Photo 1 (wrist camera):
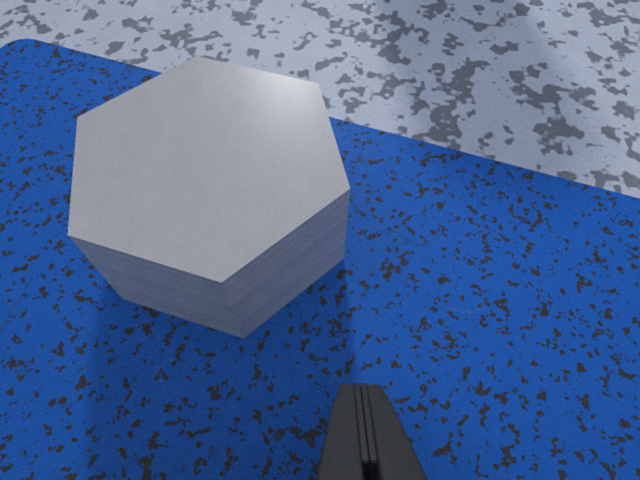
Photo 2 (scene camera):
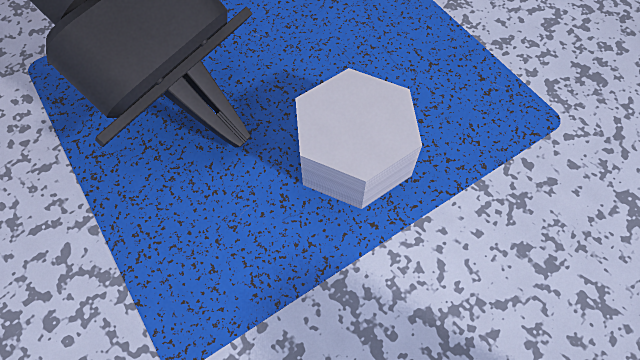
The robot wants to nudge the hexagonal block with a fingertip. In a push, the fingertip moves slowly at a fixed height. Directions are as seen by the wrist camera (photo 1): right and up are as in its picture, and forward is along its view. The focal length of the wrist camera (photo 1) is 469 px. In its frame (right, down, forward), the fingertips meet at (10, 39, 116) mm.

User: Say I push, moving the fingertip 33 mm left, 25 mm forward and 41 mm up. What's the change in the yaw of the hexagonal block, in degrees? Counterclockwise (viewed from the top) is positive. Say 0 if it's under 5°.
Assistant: 0

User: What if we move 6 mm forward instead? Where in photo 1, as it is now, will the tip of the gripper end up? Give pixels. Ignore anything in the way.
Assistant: (357, 388)
